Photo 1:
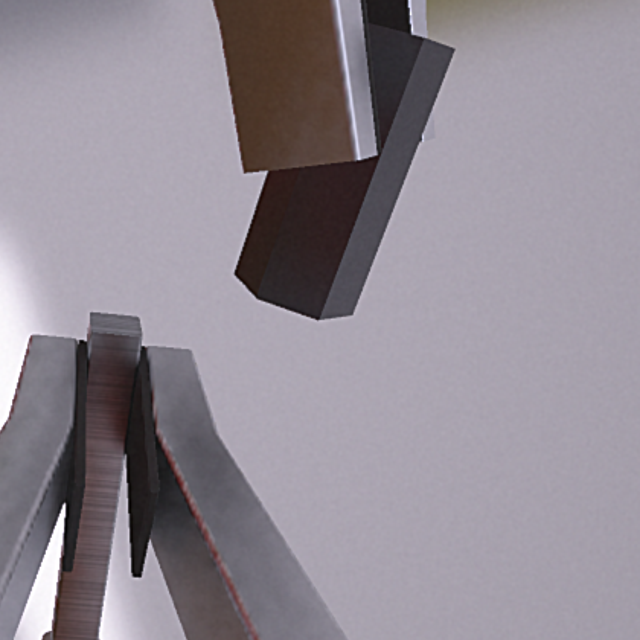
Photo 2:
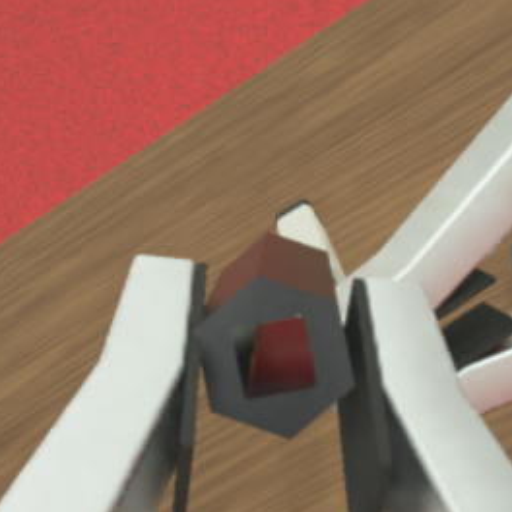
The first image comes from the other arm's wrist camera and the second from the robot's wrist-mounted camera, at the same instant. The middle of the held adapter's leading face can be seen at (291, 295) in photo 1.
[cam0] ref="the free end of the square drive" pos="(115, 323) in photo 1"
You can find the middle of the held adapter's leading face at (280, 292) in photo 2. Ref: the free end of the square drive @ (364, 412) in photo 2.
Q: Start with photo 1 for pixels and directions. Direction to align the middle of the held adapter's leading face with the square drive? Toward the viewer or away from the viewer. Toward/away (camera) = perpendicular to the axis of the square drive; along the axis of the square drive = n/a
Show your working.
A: Photo 1: leading end at (291, 295), square drive at (115, 323)
Photo 2: leading end at (280, 292), square drive at (364, 412)
Let g be the gap along the axis, d the offset away from photo 1's camera, and s the offset to the right in photo 1
s ≈ 30.8 mm
In photo 1 it looks 9.5 mm out along the axis: 0.92 g + 0.38 d - 0.04 s = 9.5
In photo 2 it looks -7.2 mm across the axis (right is positive): -1.0 d - 0.01 s = -7.2
Solving: g = 8.8 mm, d = 6.9 mm
=> toward
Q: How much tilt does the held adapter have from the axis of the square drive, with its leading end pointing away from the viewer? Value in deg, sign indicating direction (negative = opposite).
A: -2
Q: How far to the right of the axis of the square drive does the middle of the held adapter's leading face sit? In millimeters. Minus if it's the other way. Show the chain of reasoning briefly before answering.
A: Leading end at (291, 295), square drive at (115, 323)
Gap along the axis ≈ 8.8 mm
Pushed straight on, it lands at (282, 339)
Its miss has a component of 167.2 px to the right
Scale that way ≈ 5.43 px/mm
Offset = 167.2 / 5.43 = 30.8 mm
=> 30.8
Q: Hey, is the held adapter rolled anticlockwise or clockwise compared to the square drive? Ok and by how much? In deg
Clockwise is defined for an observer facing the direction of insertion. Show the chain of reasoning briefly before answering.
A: Across its leading end, its midline runs from (236, 276) to (348, 315)
Matched to the square drive, that would run from (237, 282) to (345, 308)
So it's rolled about 20° clockwise
=> clockwise, 20 degrees
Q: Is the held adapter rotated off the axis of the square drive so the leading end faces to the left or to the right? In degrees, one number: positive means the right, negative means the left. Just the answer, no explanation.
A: -8
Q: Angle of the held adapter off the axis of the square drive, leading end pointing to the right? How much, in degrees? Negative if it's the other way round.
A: -8
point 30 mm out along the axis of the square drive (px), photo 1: (136, 165)
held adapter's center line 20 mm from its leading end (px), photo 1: (328, 193)
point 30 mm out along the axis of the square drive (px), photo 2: (390, 486)
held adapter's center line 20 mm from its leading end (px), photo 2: (278, 314)
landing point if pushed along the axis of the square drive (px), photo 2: (277, 278)
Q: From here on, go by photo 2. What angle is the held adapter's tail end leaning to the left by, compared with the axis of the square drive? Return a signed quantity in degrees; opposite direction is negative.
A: 2
